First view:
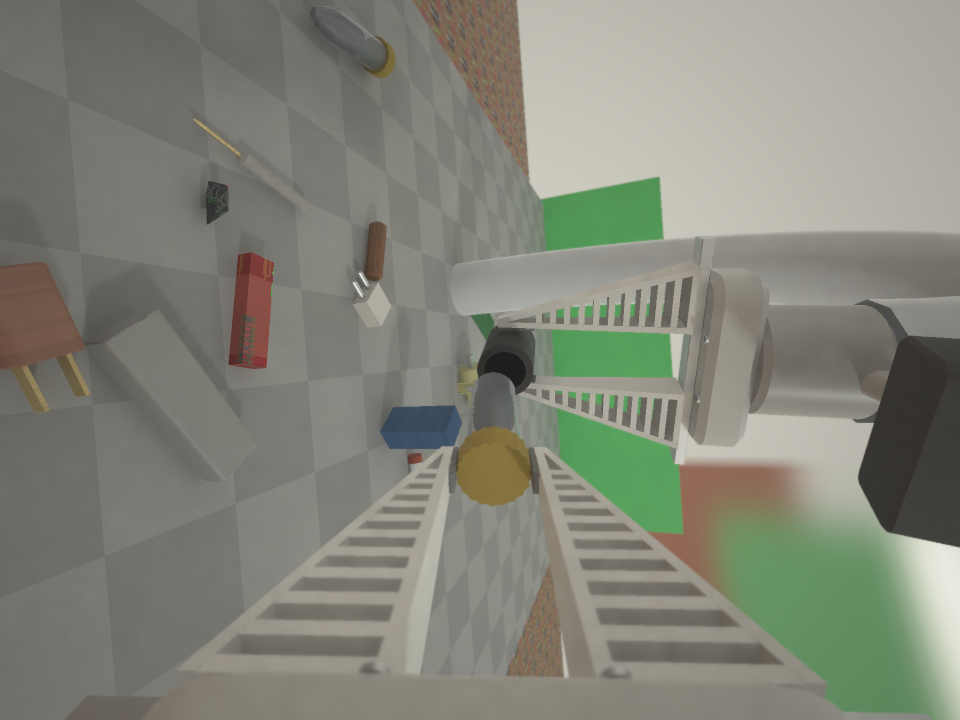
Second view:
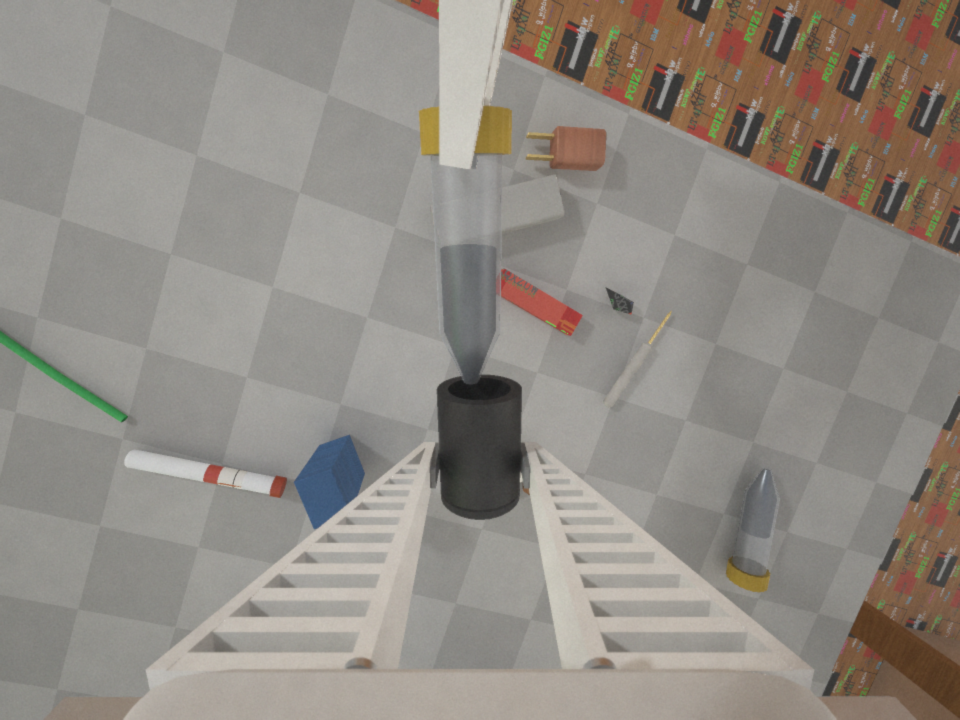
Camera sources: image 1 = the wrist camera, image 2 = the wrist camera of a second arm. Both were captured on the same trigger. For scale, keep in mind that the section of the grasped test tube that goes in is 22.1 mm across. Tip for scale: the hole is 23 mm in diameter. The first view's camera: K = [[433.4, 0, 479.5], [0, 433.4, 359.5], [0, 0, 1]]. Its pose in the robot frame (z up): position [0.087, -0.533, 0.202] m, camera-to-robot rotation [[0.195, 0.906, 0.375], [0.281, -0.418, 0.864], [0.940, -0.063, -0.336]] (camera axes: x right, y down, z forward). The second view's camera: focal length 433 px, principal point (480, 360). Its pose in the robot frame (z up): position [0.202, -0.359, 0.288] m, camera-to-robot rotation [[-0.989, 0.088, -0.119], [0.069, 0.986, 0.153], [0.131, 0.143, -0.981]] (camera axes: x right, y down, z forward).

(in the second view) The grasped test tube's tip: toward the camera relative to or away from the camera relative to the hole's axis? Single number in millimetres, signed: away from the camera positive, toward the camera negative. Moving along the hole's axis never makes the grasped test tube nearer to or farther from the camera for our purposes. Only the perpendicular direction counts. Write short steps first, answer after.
The second view: tip at (471, 381), hole at (479, 388)
The first view: tip at (493, 376), hole at (505, 371)
Let g be the gap along the axis, d the offset away from the second view's camera, and s the offset to the right in the second view
s ≈ -3.1 mm
In the second view it looks 2.8 mm out along the axis: 0.93 g + 0.36 d = 2.8
In the first view it looks -5.6 mm across the axis (right is positive): -0.97 d - 0.25 s = -5.6
Solving: g = 0.5 mm, d = 6.6 mm
So: +6.6
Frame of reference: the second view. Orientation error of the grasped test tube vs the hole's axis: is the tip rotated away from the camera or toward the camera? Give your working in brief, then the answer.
If it were straight, the grasped test tube would be seen about 70° from end-on
It's seen about 63° from end-on
Its rear end leans 70 - 63 = 7° toward the camera, so its tip points away from the camera
So: Away
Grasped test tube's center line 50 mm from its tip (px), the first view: (493, 421)
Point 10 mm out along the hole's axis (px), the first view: (503, 378)
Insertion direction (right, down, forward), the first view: [0.14, -0.37, 0.92]
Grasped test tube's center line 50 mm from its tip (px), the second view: (468, 246)
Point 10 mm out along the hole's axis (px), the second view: (479, 362)
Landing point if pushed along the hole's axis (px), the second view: (471, 382)
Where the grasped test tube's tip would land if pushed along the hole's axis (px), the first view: (493, 376)
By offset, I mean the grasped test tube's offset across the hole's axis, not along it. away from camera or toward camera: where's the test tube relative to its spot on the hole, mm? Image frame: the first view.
away from camera, 4.8 mm
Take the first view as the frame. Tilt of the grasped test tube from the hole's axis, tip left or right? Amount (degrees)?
Left, 6 deg
